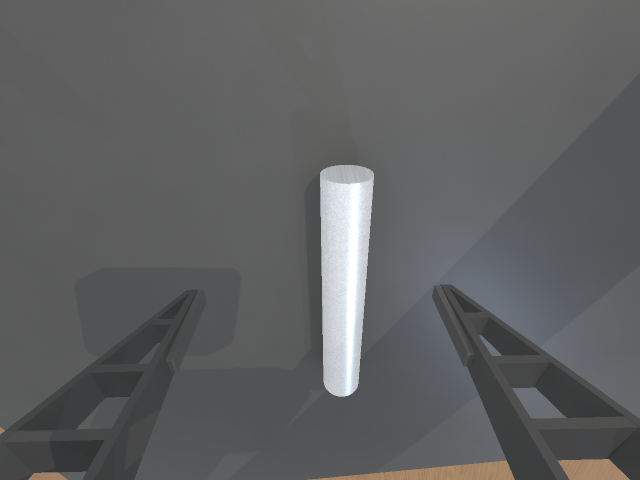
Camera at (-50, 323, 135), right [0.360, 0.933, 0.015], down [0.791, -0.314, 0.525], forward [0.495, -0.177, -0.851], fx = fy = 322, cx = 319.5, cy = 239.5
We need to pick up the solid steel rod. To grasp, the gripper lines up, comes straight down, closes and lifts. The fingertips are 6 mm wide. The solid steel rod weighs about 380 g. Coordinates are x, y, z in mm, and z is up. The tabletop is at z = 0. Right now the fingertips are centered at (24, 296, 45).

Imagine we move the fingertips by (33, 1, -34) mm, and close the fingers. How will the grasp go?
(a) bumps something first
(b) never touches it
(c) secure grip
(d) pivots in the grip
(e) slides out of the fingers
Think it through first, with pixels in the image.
Open fingertips: (262, 295) and (426, 291)
Their height above the table: 10 mm
Way in: clear.
The fingers overlap it by 11 mm from their tips.
Width at the pads: 21 mm
Once gripped, the pads press on it about 5° from head-on.
Weight: about 380 g
Center of mass: (343, 298), 3 mm horizontally from the middle of where it's gripped
The pads can hold that.
Answer: c
